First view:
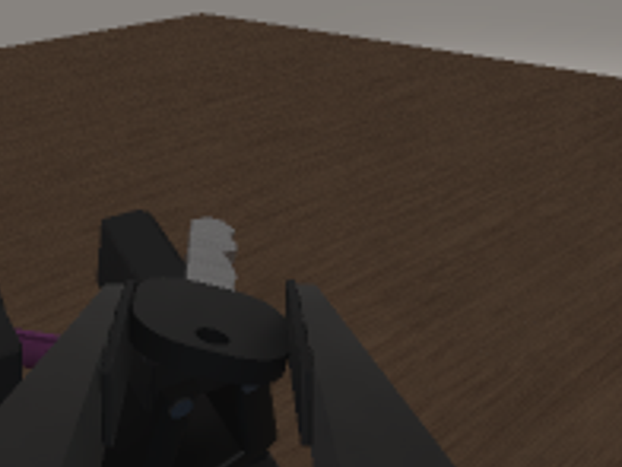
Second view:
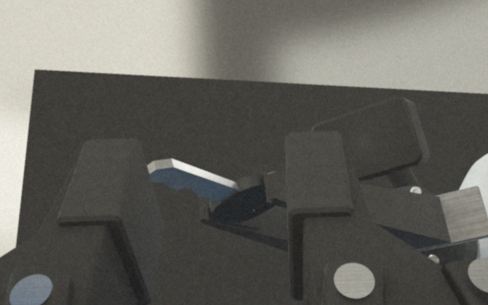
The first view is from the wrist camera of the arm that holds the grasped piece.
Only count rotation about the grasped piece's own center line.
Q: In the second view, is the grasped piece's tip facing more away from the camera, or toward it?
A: toward

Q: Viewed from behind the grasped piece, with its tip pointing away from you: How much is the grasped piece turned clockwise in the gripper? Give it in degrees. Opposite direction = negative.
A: 15

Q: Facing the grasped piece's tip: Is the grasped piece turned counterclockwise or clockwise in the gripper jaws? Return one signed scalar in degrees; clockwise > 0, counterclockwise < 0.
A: -15

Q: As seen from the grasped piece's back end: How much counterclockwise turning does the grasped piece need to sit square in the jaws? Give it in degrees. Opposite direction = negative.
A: 15

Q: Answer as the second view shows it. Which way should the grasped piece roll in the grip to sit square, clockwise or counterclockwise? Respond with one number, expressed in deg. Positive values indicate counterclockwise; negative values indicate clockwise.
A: -15
